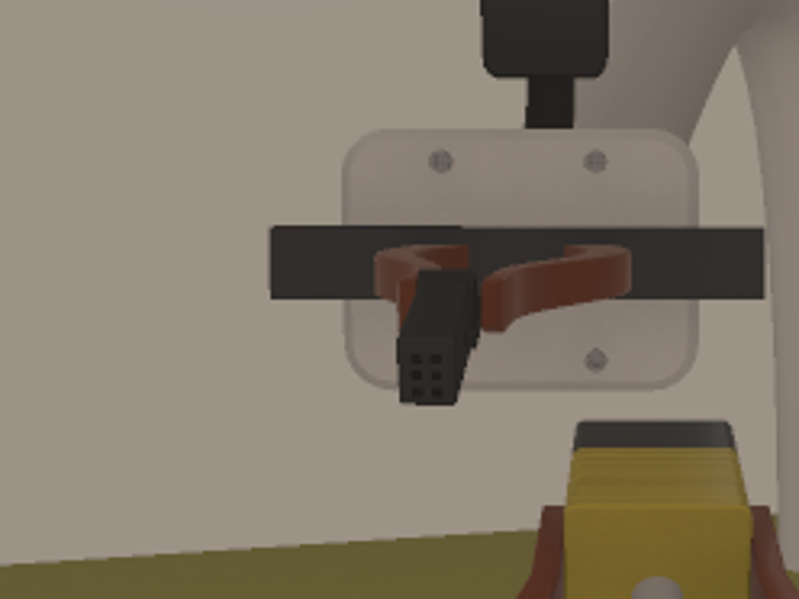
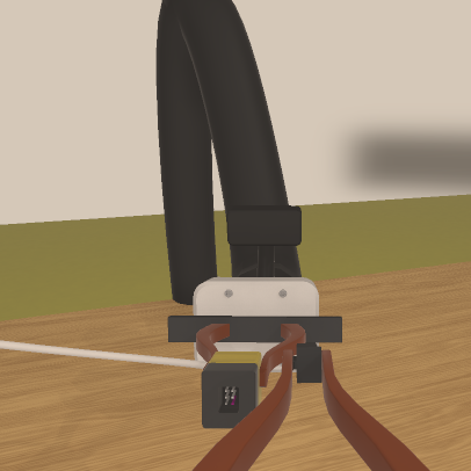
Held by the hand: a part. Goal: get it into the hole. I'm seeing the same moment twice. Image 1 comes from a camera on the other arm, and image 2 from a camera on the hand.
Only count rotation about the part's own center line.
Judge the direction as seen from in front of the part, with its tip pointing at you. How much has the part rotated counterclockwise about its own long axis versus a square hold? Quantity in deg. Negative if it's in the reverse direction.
-1
